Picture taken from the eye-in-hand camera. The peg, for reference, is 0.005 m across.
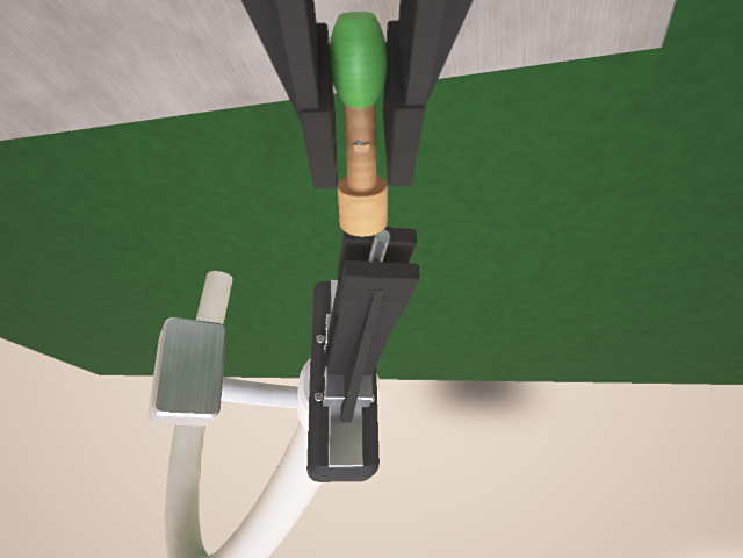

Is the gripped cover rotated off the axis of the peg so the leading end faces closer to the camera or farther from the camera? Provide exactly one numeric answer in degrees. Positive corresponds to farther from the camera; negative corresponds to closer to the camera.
-21
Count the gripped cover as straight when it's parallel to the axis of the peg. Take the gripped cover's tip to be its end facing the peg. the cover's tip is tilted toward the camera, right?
yes
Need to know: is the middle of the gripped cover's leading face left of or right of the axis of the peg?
left
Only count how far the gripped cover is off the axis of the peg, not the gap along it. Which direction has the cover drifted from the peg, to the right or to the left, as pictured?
It has drifted to the left.
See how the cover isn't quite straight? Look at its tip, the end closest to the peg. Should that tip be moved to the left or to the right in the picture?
Left
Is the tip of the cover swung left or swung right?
It's swung right.
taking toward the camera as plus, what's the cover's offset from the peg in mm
+2.7 mm
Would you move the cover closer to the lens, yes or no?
No
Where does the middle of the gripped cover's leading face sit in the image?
(363, 223)
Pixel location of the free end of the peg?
(382, 235)
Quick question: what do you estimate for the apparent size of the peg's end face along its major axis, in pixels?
15 px
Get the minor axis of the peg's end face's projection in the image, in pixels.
13 px
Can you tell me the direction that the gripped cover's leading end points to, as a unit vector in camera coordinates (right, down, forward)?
[0.02, 0.78, 0.63]
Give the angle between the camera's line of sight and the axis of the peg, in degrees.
34 degrees
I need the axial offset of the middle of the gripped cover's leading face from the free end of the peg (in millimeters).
7.6 mm
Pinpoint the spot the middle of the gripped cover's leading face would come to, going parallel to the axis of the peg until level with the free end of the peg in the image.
(360, 237)
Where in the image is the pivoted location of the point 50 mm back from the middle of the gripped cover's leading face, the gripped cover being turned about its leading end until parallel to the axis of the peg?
(393, 95)
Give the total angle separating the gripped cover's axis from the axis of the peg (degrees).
25 degrees
